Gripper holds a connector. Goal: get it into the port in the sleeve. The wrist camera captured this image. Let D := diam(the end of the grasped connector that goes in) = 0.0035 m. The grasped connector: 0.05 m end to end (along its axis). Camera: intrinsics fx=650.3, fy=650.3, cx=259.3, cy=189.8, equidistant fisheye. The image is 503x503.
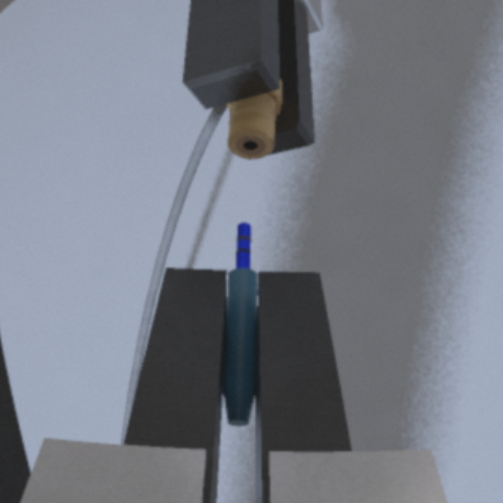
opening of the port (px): [250, 145]
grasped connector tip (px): [244, 224]
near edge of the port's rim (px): [250, 140]
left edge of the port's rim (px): [242, 145]
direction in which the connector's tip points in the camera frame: [0.01, -0.80, 0.60]
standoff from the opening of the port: 2.71 cm
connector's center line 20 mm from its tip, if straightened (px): [238, 297]
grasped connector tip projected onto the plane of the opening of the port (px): [251, 140]
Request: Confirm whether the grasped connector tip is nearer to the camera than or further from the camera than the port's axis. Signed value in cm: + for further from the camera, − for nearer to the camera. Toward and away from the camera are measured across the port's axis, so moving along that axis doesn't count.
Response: -0.20
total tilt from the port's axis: 2°
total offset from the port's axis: 0.20 cm
